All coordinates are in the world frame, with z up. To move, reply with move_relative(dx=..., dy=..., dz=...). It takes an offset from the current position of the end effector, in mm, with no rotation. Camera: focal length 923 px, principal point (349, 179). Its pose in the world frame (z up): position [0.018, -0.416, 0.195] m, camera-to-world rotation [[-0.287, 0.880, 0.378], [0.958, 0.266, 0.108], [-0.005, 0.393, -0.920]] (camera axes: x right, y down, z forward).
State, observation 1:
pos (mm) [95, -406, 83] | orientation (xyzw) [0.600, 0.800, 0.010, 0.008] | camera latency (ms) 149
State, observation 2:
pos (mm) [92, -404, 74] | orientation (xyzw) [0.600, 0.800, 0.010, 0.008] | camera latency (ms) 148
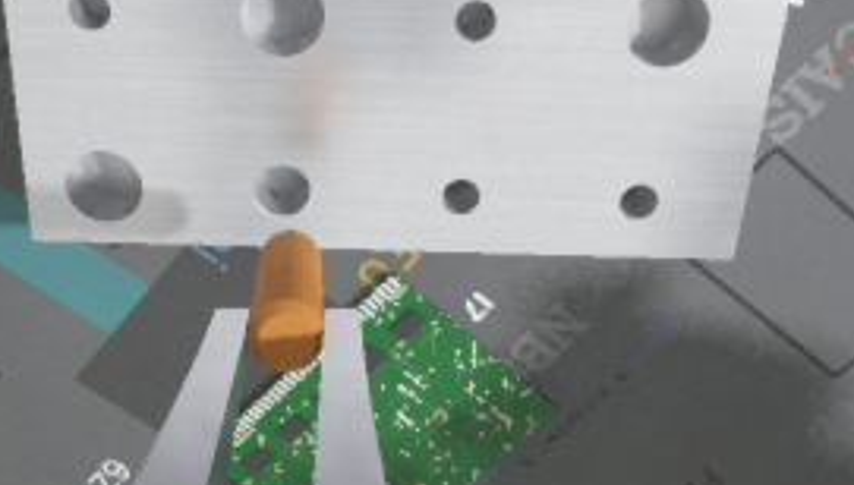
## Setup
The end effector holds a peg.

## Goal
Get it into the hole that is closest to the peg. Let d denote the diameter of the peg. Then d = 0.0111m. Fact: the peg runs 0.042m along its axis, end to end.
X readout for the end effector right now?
92 mm
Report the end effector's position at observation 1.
[95, -406, 83]
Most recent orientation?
[0.600, 0.800, 0.010, 0.008]
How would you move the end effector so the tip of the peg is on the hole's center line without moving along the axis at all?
move_relative(dx=1, dy=-4, dz=0)
